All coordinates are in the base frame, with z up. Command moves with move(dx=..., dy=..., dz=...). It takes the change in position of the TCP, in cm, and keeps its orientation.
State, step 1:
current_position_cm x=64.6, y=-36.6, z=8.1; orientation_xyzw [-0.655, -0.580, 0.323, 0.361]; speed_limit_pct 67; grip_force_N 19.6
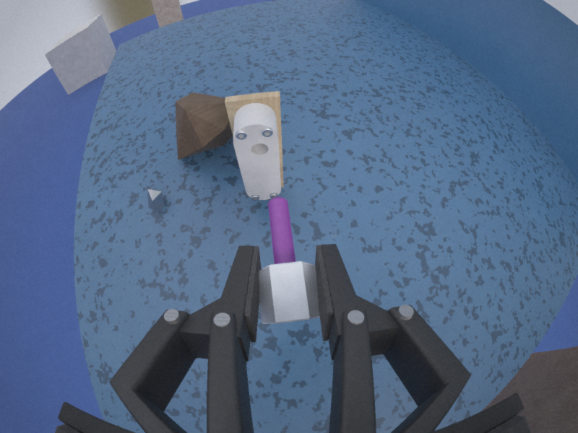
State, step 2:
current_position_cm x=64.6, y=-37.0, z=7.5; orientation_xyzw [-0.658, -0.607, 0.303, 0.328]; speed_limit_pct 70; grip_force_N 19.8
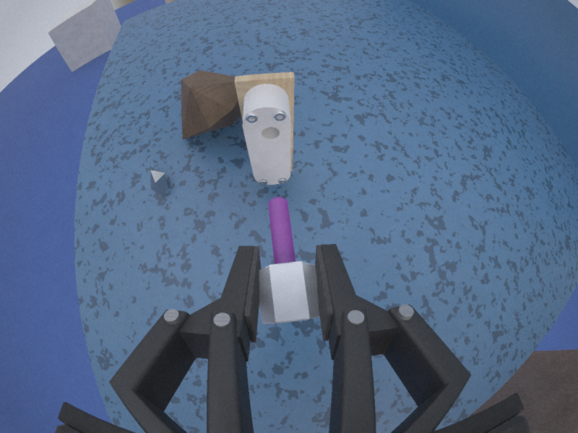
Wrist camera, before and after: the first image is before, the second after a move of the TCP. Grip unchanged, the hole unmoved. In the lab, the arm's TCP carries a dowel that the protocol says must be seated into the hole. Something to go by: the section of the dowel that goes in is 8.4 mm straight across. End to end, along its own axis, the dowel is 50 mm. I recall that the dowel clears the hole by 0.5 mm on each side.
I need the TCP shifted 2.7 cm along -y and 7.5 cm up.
move(dx=0.0, dy=-2.7, dz=7.5)

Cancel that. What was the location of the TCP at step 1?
x=64.6, y=-36.6, z=8.1
